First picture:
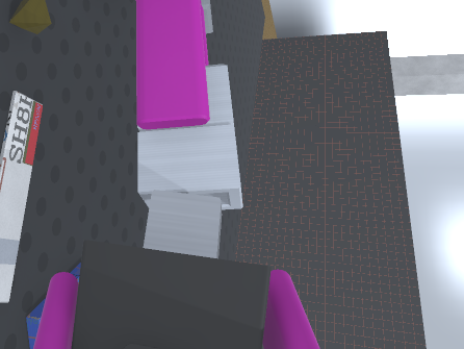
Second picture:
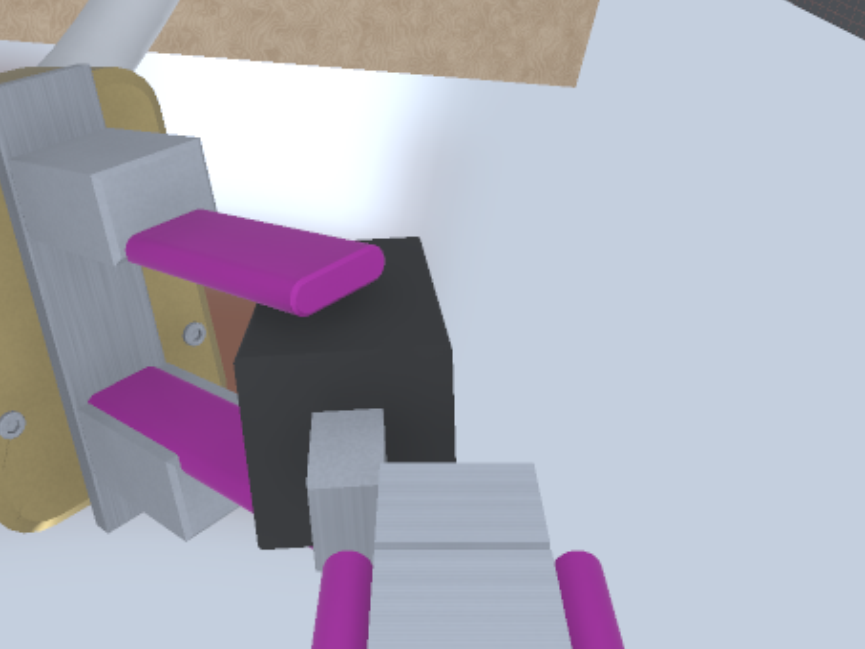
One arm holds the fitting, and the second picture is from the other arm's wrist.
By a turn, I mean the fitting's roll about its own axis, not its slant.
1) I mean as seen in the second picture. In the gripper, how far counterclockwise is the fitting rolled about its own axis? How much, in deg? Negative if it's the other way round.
-7.5
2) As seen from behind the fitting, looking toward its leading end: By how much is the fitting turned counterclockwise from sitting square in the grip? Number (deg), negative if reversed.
7.5
